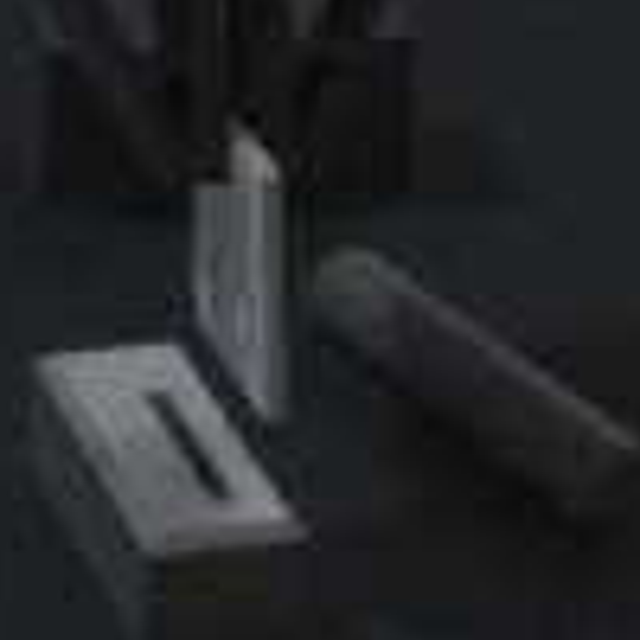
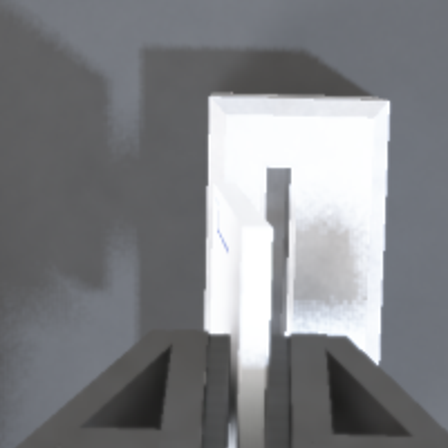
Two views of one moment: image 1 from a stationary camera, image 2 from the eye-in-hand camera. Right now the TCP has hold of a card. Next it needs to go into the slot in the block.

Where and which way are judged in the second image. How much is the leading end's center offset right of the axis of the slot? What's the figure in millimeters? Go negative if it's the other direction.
-5

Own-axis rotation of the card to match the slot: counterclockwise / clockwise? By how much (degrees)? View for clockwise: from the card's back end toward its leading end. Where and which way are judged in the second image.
0°
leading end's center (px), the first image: [240, 371]
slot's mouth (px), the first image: [190, 444]
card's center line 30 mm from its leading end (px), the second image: [250, 386]
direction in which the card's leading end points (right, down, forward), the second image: [-0.07, -0.14, 0.99]
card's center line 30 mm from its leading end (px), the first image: [235, 144]
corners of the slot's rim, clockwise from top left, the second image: [266, 167], [291, 168], [284, 401], [260, 401]

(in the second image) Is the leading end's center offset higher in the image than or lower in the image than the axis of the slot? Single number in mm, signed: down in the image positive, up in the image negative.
0
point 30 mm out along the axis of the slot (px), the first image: [205, 219]
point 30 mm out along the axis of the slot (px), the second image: [287, 352]
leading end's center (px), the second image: [221, 306]
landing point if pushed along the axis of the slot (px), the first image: [235, 437]
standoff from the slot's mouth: 9 mm
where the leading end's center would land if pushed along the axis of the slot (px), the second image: [222, 289]
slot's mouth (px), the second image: [275, 286]

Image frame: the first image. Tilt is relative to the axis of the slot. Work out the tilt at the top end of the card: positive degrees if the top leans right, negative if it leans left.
-4°
